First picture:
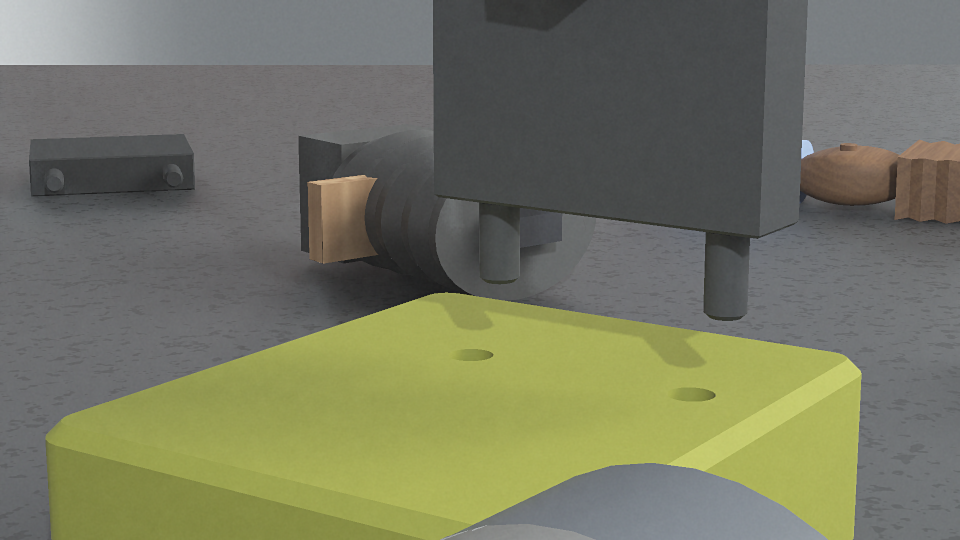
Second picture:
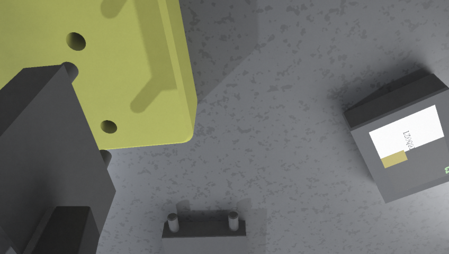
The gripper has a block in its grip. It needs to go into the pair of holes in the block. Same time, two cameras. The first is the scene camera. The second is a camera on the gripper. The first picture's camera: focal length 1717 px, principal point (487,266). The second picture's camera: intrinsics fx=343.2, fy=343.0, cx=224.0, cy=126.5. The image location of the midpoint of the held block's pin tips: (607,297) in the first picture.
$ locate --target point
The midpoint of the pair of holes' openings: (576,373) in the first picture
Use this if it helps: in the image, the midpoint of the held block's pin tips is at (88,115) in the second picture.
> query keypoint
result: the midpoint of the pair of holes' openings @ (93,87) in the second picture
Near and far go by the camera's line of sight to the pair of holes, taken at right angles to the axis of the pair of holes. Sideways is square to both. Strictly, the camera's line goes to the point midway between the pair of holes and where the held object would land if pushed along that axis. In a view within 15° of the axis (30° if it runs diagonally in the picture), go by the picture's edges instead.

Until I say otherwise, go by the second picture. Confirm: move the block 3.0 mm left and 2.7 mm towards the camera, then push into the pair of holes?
Yes. It's already straight, so go ahead.
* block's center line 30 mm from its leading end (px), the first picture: (611,45)
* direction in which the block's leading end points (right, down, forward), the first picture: [0.00, 0.97, 0.22]
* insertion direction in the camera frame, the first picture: [0.00, 0.98, 0.22]
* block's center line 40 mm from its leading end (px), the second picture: (26,222)
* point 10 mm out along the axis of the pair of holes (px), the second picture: (83,104)
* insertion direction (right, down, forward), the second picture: [0.00, -0.58, 0.81]
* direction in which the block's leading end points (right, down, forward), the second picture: [0.01, -0.59, 0.81]
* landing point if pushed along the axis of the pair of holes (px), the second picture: (98,98)
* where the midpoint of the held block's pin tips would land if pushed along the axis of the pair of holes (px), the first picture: (606,378)
